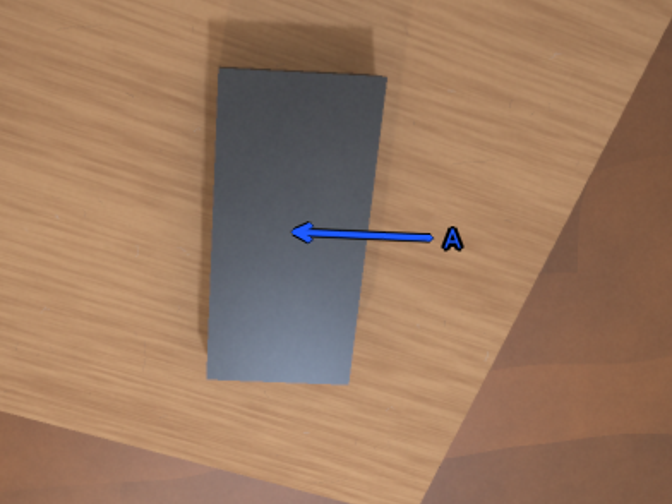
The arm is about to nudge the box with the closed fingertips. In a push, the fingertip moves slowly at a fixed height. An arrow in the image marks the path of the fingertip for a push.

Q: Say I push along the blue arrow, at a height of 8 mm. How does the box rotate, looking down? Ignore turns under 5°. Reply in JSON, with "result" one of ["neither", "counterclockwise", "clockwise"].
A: {"result": "neither"}
